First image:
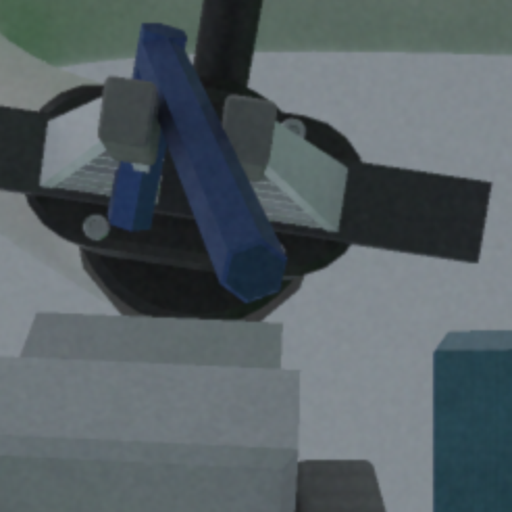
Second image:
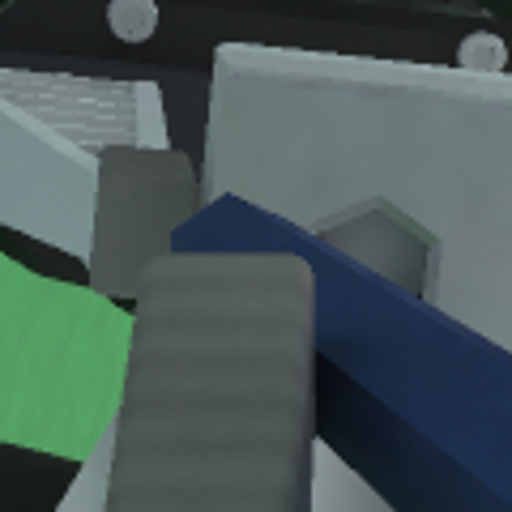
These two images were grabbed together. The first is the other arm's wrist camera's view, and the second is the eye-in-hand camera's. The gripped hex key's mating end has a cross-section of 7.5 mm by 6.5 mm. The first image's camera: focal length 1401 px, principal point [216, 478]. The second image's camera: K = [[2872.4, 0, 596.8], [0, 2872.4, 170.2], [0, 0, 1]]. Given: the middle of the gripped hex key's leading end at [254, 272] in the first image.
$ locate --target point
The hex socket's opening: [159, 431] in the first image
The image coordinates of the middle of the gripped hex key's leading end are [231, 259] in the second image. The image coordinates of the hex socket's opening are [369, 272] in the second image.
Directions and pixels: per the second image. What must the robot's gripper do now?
Swing the gripped hex key's tail end 13 degrees left, pivoting on its tip. Turn it 11 degrees clockwise, as seen from its tail end. Shift the gripped hex key 7 mm right and 4 mm down in the image. Then slide it straight in.
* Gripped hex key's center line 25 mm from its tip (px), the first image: [215, 184]
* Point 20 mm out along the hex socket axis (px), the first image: [178, 330]
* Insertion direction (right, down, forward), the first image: [-0.06, 0.54, -0.84]
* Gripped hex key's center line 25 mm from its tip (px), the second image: [317, 324]
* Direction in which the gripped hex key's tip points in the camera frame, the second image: [-0.28, -0.09, 0.96]
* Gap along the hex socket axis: 28 mm
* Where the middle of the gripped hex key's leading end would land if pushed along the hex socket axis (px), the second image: [260, 211]
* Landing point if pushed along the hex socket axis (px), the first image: [242, 404]
